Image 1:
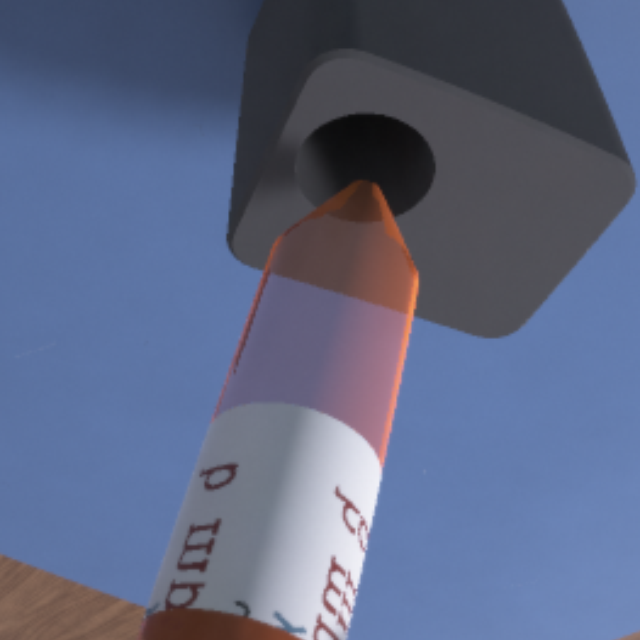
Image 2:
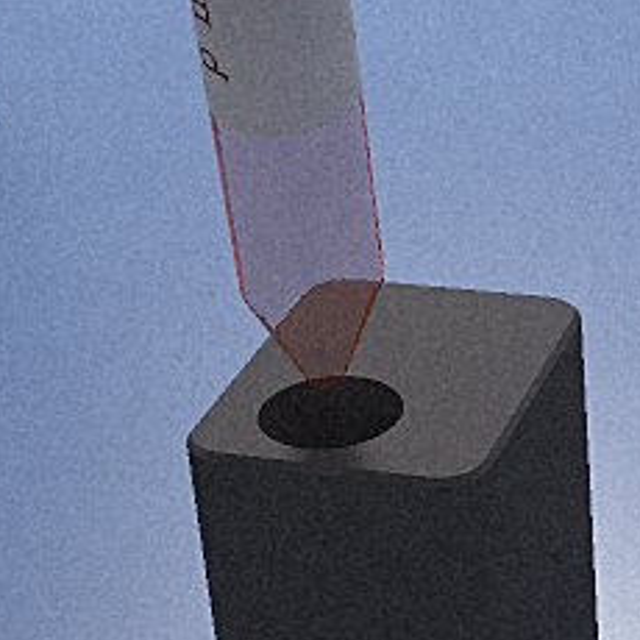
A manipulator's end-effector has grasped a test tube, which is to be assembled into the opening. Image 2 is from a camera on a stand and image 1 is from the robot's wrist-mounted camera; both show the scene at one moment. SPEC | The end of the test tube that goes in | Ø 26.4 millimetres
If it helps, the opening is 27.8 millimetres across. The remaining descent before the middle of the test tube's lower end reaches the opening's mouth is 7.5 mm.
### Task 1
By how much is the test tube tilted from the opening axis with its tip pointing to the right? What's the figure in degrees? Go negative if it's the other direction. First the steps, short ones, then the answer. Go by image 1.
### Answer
Tip at (365, 193)
50 mm back along its center line: (312, 389)
If it were straight, that would be at (374, 398)
The difference has a component of 62.1 px to the left
At about 6.41 px/mm, that's 62.1 / 6.41 = 9.7 mm
Its back end leans asin(9.7 / 50) = 11° that way, so its tip points to the right
So: 11
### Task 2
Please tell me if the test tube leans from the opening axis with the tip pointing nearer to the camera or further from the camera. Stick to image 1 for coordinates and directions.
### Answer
further
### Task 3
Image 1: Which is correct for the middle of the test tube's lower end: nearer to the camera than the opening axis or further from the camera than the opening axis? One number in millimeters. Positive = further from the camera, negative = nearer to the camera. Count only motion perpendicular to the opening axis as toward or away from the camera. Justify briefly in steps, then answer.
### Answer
Image 1: tip at (365, 193), opening at (365, 170)
Image 2: tip at (326, 377), opening at (330, 411)
Let g be the gap along the axis, d the offset away from image 1's camera, and s the offset to the right in image 1
s ≈ -0.3 mm
In image 1 it looks 4.5 mm out along the axis: 0.61 g + 0.79 d = 4.5
In image 2 it looks 6.4 mm out along the axis: 0.87 g + 0.02 d + 0.49 s = 6.4
Solving: g = 7.5 mm, d = -0.1 mm
So: -0.1
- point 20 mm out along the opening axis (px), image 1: (369, 237)
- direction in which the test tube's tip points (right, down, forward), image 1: [0.25, -0.82, 0.52]
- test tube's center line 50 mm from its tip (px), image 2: (294, 158)
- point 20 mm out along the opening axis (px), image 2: (319, 317)
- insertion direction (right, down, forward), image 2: [0.09, 0.85, 0.51]
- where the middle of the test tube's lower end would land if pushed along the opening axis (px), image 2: (330, 412)
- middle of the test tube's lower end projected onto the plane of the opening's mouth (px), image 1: (363, 170)
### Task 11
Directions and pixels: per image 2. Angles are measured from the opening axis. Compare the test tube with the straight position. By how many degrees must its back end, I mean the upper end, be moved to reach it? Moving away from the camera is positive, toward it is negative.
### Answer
+11°
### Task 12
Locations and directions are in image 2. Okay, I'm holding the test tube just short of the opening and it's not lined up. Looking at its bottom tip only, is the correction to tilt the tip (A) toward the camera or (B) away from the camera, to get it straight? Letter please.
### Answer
A
